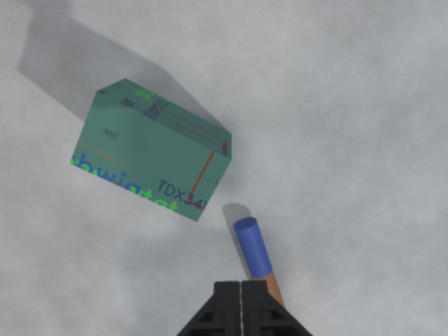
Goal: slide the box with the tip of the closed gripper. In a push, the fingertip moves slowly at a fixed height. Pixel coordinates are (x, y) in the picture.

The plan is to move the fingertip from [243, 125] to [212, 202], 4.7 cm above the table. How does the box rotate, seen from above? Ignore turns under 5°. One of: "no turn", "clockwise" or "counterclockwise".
clockwise
